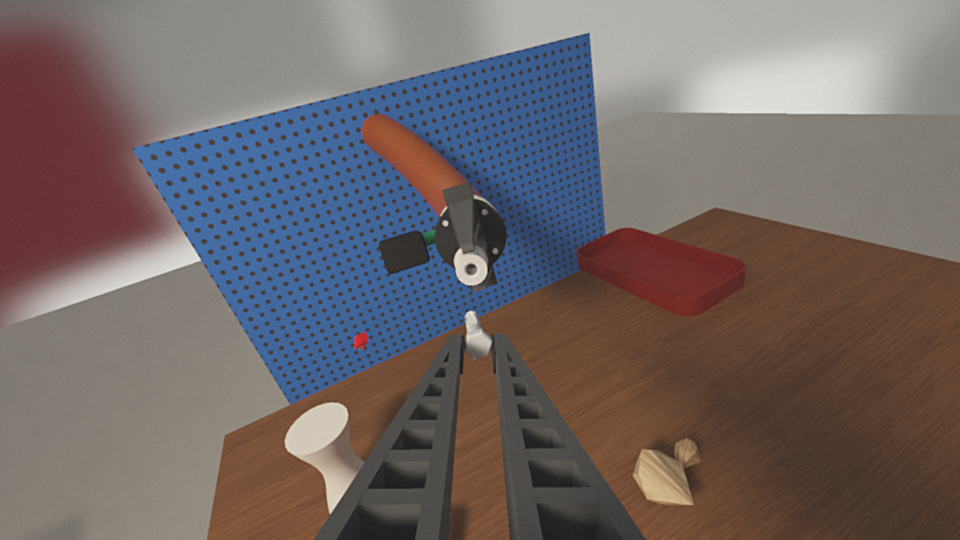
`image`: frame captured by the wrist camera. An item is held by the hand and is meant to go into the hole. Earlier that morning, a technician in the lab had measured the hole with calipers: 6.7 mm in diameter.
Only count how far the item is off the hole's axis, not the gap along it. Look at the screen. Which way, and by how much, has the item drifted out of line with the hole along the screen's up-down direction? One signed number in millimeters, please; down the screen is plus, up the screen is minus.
+12.9 mm

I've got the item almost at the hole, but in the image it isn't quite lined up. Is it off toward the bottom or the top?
bottom

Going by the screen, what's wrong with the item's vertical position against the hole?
It's low

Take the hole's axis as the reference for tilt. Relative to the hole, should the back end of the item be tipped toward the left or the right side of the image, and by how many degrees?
Toward the left side, 3 degrees

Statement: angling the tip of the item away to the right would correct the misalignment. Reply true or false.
true

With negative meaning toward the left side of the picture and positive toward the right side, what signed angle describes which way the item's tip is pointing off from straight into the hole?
-3°

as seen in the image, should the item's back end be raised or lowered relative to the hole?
it should be lowered.

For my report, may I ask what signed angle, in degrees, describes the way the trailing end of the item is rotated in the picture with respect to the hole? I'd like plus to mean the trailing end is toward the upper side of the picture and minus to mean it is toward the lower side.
+2°
